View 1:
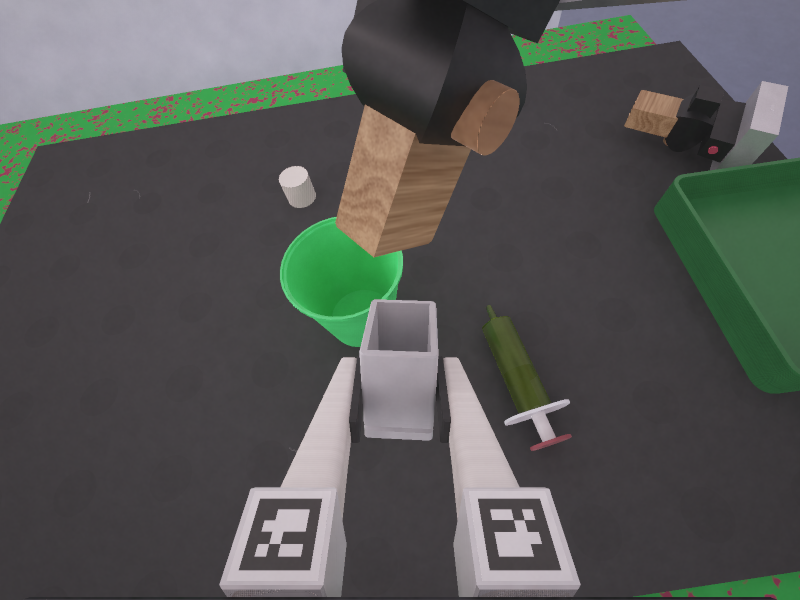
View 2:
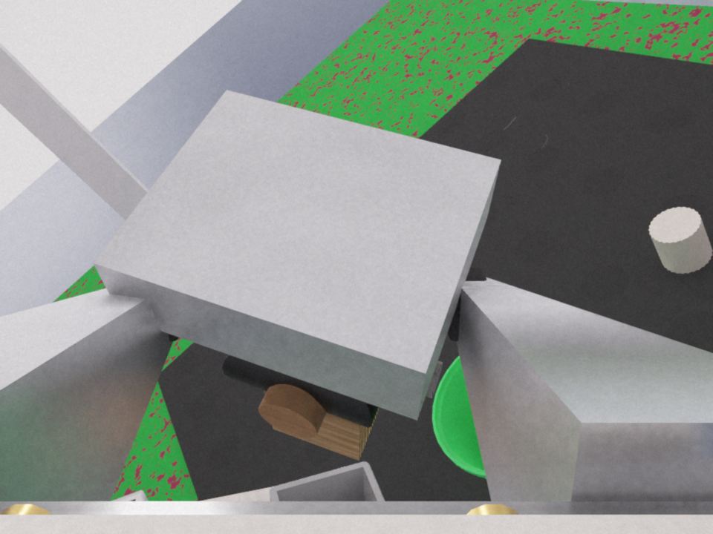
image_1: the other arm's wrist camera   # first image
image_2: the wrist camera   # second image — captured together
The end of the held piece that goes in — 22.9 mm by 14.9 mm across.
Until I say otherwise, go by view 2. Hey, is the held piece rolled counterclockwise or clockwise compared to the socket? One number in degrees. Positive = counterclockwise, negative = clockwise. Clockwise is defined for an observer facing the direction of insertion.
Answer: -39
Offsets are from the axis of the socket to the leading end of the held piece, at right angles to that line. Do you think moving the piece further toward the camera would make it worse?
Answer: No
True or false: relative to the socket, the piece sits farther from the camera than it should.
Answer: True
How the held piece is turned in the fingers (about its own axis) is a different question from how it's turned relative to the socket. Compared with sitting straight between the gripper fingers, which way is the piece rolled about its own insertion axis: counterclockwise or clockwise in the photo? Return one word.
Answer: clockwise
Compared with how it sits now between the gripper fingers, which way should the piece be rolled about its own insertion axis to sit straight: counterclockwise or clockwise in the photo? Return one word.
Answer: counterclockwise
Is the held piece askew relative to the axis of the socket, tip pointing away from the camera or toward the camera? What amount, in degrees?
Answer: away, 19°
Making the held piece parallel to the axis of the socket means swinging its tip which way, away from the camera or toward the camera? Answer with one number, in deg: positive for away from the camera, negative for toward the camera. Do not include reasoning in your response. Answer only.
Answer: -19
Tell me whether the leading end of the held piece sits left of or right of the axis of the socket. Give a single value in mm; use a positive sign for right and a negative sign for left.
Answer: 1.1
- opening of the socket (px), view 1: (401, 324)
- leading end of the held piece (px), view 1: (384, 235)
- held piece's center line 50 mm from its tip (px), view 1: (461, 12)
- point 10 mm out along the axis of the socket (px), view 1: (401, 295)
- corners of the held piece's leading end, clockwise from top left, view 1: (336, 227), (393, 218), (428, 243), (373, 257)
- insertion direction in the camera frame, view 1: [0.00, 0.86, 0.51]
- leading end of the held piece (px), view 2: (327, 419)
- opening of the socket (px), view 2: (329, 503)
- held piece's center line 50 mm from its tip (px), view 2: (318, 312)
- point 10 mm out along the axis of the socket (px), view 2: (327, 479)
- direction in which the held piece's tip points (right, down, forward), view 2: [0.00, 0.60, 0.80]
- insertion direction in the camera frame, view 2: [0.03, 0.83, 0.56]
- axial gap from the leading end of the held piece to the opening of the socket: 26.8 mm
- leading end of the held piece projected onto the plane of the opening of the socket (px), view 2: (331, 487)
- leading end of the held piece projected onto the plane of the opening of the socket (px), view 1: (386, 320)
